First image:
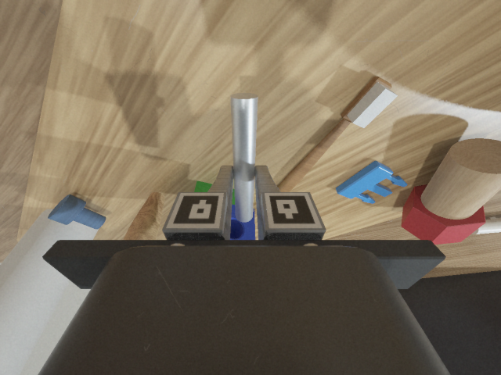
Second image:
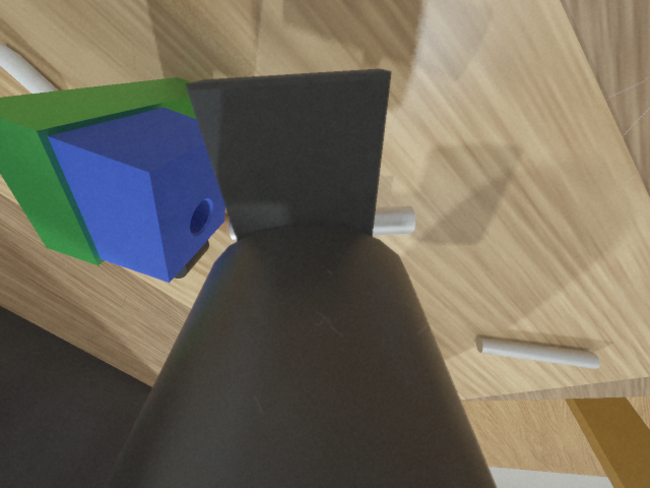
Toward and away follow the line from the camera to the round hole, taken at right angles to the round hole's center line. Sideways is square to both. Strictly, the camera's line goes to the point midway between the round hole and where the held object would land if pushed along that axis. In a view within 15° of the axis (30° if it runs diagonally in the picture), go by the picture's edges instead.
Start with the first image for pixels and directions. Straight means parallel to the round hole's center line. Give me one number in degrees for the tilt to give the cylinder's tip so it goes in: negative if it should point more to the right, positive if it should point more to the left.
+22°
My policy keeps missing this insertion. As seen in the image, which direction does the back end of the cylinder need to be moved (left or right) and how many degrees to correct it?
Right, 22 degrees
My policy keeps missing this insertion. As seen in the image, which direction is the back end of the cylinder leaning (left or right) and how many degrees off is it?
Left, 22 degrees
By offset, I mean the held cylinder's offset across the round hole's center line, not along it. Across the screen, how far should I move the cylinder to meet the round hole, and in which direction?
0.9 mm to the left
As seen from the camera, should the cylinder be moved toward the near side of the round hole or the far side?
near
